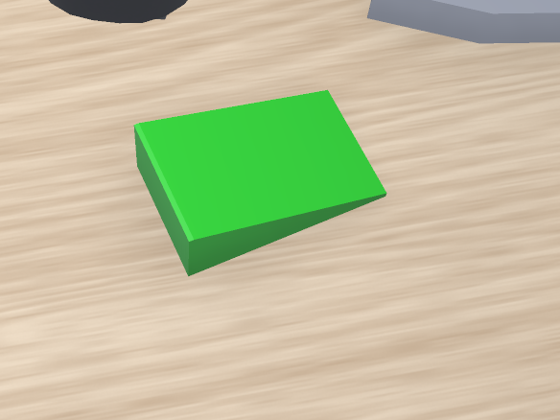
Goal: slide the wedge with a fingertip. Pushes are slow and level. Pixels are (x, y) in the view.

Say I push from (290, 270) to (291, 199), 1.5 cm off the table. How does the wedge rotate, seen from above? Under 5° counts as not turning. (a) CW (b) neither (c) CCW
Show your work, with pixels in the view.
In the view, it goes mostly up.
The center of mass is at (234, 178).
The push's line passes right of the center of mass.
Pushing up, right of the center of mass, turns it counterclockwise.
Answer: c
